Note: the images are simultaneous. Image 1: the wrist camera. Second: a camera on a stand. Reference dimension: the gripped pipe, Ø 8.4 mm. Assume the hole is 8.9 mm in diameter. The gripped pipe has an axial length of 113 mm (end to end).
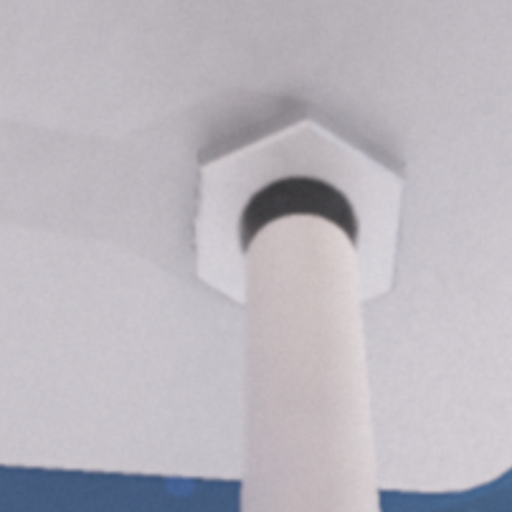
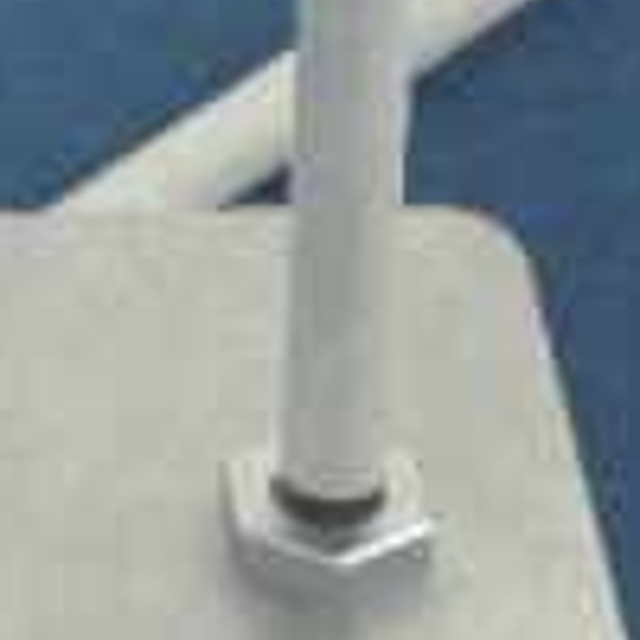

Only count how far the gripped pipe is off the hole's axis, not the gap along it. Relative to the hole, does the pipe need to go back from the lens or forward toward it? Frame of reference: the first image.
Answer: Forward toward the lens, 1.3 mm.

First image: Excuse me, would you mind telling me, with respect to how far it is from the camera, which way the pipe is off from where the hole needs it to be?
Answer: Too far from the camera

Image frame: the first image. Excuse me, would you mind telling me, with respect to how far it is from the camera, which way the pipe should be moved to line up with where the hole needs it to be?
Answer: Nearer the camera
